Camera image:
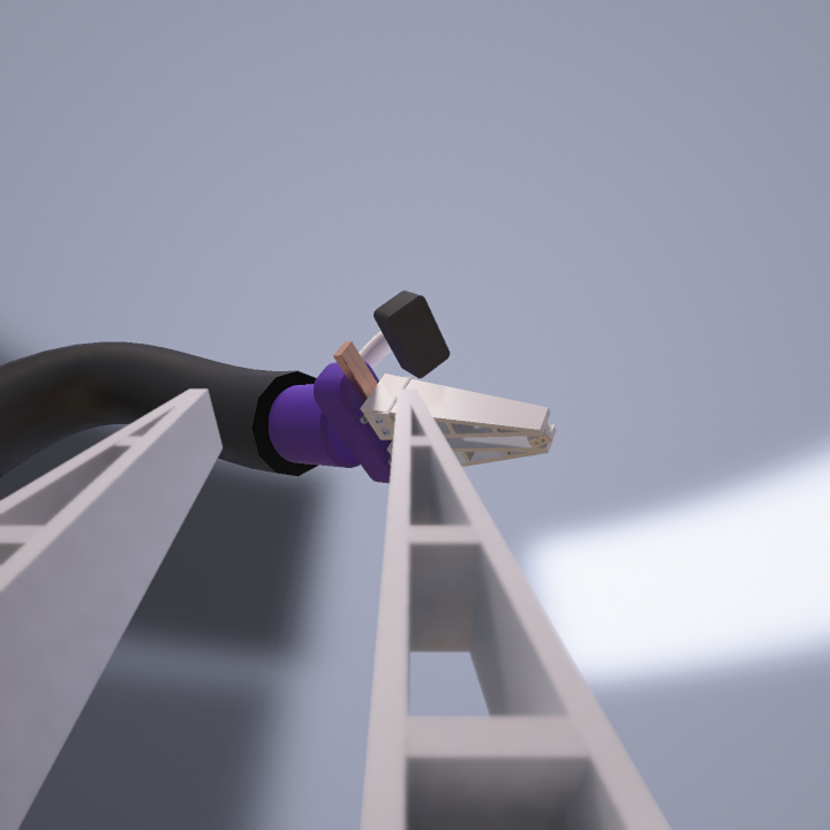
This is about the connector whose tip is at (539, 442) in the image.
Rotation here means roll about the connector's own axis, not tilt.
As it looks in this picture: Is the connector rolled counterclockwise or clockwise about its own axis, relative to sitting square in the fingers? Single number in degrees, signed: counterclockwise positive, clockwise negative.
12.6
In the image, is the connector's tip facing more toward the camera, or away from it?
Toward
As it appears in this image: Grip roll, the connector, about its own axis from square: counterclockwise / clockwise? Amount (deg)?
Counterclockwise, 12.6 degrees
